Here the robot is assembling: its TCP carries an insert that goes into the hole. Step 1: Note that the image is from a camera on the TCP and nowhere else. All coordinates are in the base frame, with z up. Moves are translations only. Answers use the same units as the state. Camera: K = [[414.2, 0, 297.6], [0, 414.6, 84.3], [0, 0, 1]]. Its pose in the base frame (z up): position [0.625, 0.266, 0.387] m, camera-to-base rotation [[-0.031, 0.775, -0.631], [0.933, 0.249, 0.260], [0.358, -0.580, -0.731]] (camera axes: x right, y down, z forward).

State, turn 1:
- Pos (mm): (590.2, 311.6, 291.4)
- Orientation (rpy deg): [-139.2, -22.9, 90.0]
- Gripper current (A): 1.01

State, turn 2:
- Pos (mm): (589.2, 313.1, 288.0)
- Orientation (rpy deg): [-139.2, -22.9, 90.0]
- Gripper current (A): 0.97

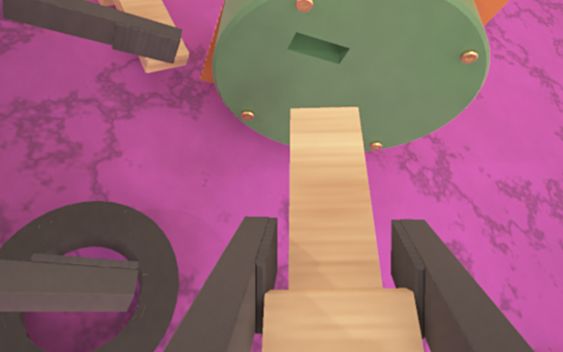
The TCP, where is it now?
(589.2, 313.1, 288.0)
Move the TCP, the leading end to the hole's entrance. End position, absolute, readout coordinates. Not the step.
(556.1, 313.1, 283.7)
